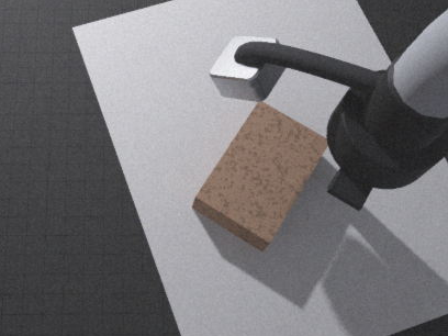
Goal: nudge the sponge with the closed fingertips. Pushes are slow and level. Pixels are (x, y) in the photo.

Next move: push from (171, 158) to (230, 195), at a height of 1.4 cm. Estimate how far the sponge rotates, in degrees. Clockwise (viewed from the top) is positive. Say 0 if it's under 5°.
-19
